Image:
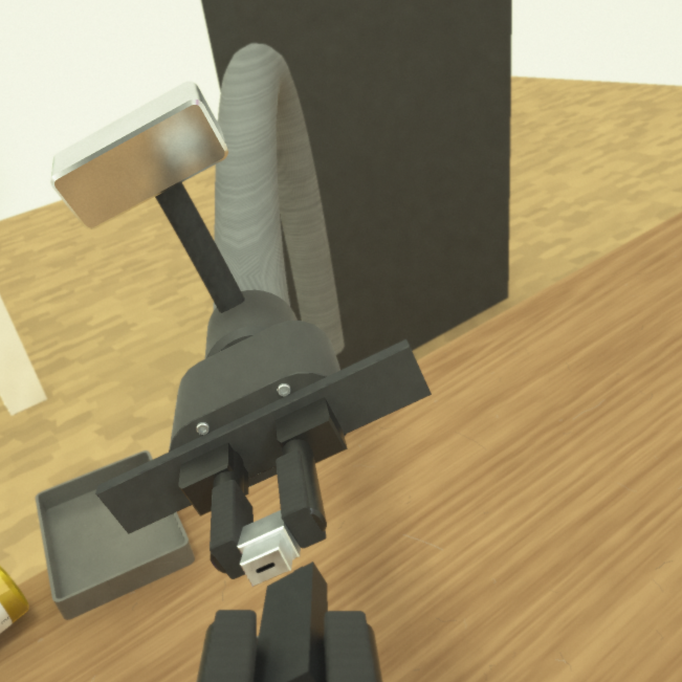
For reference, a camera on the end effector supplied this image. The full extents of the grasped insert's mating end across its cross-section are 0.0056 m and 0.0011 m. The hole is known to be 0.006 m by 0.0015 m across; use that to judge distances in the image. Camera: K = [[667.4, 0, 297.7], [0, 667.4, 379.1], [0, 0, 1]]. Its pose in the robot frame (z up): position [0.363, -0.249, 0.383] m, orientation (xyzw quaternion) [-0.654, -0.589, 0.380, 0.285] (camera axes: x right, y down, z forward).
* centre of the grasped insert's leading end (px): [298, 569]
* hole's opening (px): [265, 567]
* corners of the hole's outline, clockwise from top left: [255, 569], [273, 561], [275, 565], [257, 574]
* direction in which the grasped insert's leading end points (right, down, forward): [0.04, -0.21, 0.98]
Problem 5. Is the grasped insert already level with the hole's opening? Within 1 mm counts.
no
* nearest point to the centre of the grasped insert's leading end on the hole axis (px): [262, 582]
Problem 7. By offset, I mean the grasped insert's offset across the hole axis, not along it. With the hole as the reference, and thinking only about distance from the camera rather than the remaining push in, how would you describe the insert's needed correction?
Further from the camera
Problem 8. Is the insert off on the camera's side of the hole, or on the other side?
the camera's side
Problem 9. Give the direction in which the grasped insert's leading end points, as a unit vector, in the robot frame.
[-0.93, 0.00, -0.37]
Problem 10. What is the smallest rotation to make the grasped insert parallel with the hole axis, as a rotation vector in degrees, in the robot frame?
[0, 0, 0]
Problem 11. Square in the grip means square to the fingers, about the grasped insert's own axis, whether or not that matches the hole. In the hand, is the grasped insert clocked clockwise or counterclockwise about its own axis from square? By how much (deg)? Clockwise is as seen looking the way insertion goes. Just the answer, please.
counterclockwise, 32°
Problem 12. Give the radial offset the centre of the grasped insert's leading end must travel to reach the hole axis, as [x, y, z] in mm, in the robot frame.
[0.9, -10.2, -2.2]
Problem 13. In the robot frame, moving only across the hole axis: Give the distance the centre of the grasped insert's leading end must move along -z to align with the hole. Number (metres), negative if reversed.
0.0022
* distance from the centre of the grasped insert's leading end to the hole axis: 0.0104 m
